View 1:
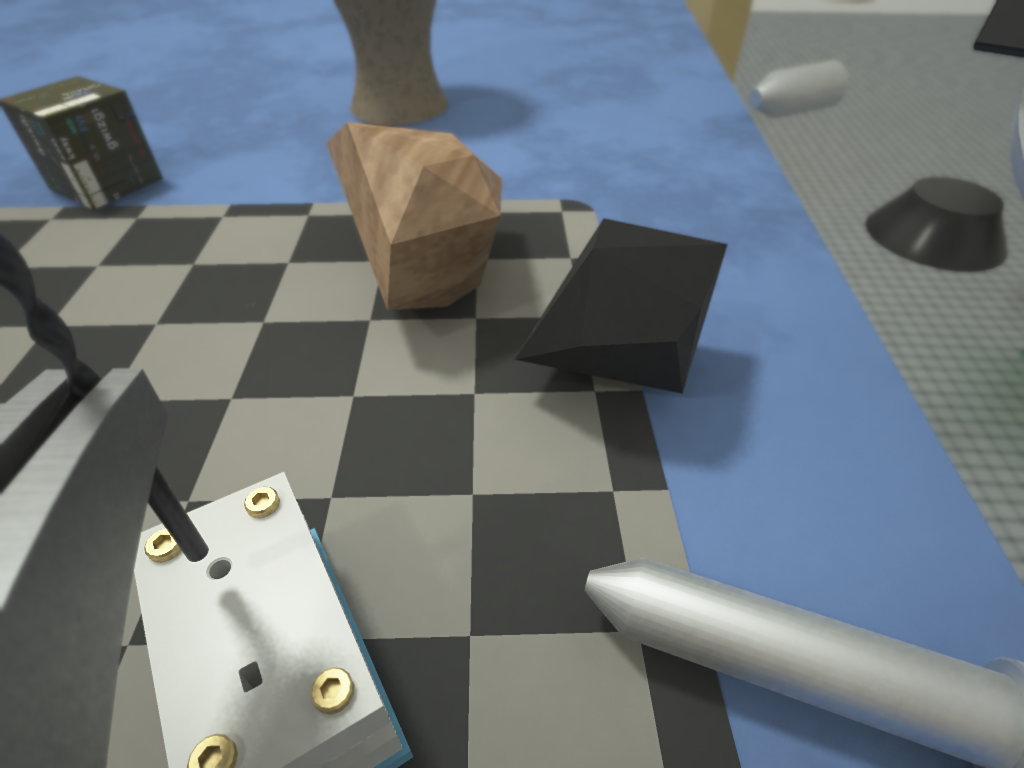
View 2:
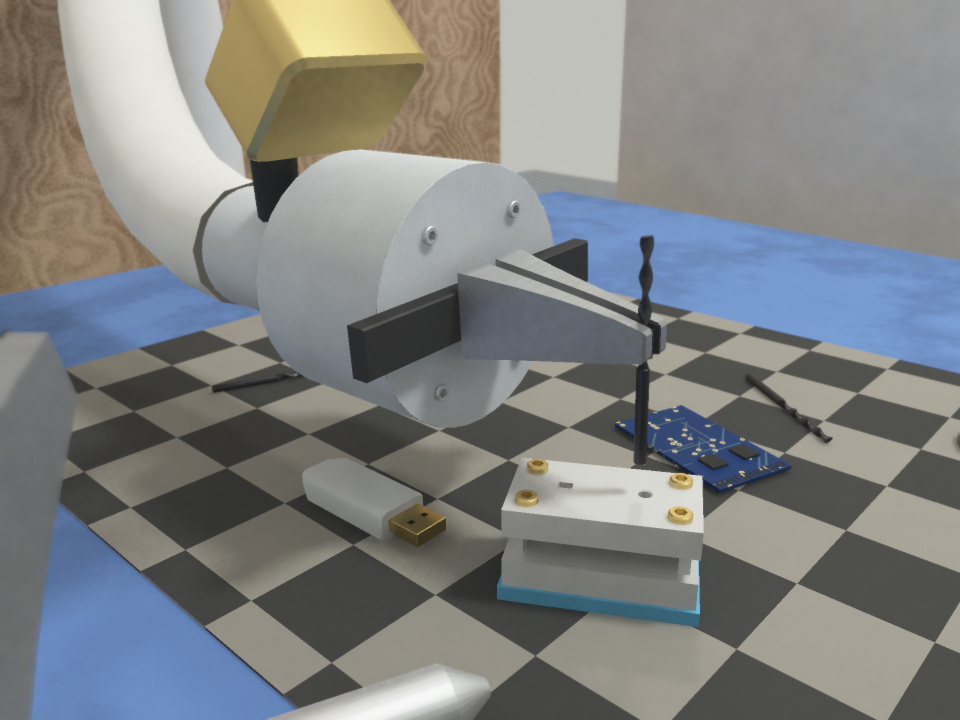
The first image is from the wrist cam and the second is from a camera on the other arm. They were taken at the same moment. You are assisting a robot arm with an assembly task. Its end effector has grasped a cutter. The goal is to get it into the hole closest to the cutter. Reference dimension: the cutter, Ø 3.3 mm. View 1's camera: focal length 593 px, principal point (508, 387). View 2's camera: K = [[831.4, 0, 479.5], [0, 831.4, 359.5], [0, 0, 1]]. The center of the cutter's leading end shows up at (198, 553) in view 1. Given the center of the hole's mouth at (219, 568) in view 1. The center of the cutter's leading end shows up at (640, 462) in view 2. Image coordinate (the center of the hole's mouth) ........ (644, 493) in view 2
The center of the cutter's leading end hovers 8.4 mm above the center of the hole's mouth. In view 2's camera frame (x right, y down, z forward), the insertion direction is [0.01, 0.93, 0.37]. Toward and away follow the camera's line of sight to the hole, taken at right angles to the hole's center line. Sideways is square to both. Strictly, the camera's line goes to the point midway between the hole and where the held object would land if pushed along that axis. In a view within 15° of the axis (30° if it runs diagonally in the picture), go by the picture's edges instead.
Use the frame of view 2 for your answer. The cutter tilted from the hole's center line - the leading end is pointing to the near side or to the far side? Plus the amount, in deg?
2 degrees to the far side

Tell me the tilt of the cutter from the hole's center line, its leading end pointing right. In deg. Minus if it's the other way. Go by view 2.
2

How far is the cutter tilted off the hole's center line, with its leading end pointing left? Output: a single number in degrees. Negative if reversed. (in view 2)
-2

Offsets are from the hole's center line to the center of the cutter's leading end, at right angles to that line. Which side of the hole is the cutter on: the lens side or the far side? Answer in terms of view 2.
the far side

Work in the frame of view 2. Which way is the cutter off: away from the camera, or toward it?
away

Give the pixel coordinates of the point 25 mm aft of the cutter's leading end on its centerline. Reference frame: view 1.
(133, 456)

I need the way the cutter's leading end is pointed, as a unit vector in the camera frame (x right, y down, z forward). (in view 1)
[-0.04, 0.70, 0.71]

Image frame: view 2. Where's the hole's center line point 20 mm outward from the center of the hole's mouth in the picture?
(649, 424)

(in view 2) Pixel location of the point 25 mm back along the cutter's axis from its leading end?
(642, 373)

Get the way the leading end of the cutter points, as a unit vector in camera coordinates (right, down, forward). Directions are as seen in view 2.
[0.05, 0.92, 0.39]

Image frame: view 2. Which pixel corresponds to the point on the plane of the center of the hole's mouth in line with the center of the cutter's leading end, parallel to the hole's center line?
(638, 491)

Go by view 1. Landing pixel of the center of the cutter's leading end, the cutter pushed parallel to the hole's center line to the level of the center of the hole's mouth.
(216, 578)
